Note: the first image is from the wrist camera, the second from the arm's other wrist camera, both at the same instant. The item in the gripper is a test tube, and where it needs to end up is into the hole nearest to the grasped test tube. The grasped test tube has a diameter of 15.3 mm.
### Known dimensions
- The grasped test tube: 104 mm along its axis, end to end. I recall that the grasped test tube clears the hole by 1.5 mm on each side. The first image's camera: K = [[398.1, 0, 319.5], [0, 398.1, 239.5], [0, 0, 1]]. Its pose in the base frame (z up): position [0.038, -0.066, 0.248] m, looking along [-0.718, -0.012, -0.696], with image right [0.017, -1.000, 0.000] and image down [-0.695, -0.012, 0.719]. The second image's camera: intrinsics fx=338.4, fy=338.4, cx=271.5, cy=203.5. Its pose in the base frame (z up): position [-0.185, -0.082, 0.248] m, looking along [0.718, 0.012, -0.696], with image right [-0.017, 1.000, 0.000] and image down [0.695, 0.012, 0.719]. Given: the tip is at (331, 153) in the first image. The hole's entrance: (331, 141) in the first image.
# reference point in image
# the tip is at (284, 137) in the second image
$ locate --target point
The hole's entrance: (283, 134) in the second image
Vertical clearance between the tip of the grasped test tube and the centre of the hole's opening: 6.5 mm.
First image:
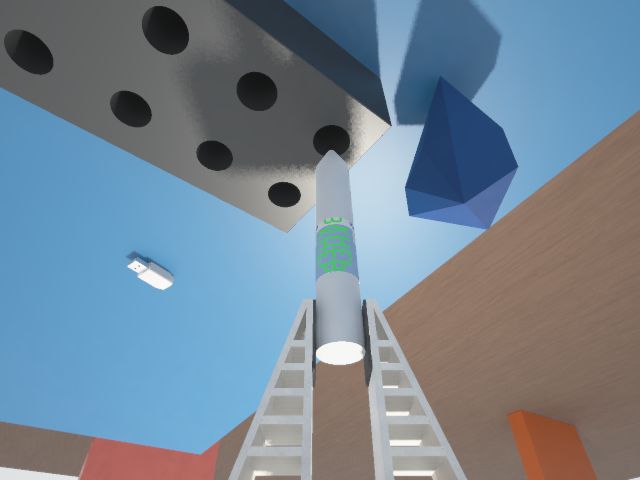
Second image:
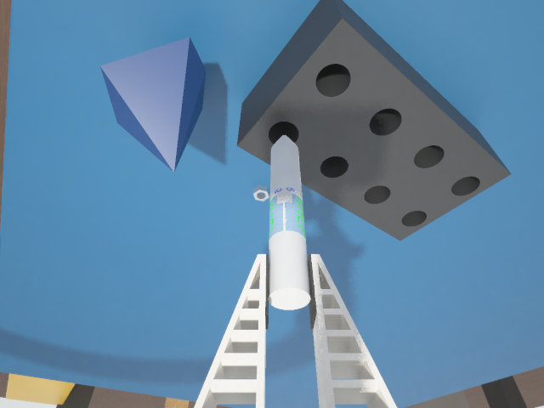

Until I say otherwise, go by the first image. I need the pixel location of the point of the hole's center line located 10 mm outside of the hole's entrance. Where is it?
(331, 153)

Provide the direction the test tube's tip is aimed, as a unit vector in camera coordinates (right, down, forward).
[-0.01, -0.74, 0.67]

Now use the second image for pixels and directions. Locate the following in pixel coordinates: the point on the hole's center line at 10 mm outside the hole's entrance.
(284, 144)

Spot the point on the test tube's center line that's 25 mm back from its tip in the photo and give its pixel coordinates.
(285, 164)

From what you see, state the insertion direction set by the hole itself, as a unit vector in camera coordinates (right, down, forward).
[0.00, -0.72, 0.70]

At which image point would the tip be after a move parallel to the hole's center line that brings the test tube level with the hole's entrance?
(283, 131)

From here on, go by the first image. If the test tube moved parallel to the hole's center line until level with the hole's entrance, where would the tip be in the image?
(331, 145)

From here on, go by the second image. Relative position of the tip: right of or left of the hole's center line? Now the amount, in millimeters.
0.3 mm right

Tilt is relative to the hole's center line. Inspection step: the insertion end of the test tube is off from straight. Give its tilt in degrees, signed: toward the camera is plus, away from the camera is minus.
-2°

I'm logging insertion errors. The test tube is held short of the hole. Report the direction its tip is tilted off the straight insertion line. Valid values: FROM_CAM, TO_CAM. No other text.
FROM_CAM

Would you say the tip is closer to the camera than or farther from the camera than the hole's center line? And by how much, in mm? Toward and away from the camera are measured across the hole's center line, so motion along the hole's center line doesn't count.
2.3 mm closer
